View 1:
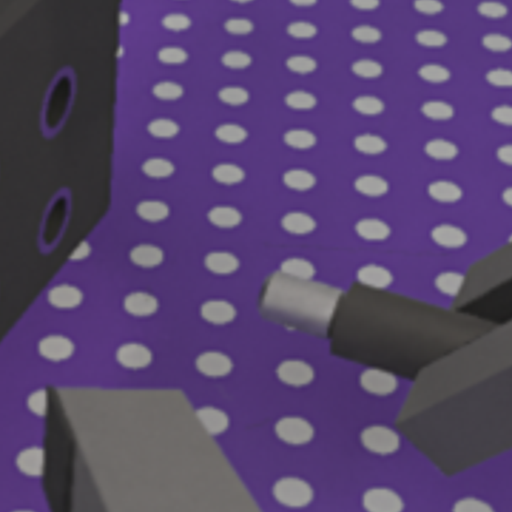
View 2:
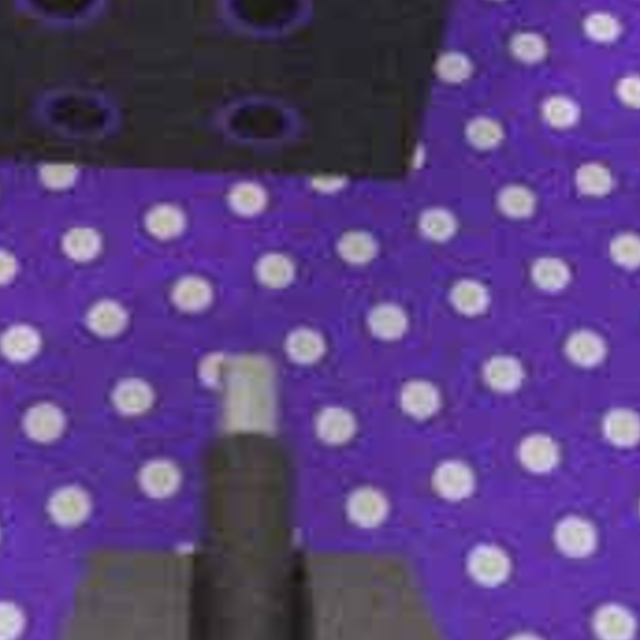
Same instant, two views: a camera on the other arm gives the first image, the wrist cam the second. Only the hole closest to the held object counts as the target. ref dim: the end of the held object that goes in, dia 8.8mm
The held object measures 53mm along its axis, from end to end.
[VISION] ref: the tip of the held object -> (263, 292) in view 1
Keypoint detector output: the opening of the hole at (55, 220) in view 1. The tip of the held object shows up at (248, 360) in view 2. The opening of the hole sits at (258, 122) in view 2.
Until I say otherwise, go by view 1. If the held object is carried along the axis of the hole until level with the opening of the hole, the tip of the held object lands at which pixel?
(55, 221)
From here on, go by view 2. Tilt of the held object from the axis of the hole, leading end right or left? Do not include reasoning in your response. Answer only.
Left
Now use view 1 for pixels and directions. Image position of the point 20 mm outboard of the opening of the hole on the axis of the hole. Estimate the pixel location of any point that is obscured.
(155, 255)
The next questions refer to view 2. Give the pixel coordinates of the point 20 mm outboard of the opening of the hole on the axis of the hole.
(253, 236)
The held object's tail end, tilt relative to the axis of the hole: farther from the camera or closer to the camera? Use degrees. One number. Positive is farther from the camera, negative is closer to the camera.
0
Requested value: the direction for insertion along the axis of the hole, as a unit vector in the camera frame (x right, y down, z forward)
[0.04, -0.93, 0.36]
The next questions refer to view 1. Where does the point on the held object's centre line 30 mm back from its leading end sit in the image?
(438, 348)
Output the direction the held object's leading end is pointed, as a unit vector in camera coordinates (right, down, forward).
[-0.86, -0.30, 0.42]
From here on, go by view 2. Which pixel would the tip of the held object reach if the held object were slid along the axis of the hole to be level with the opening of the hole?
(258, 123)
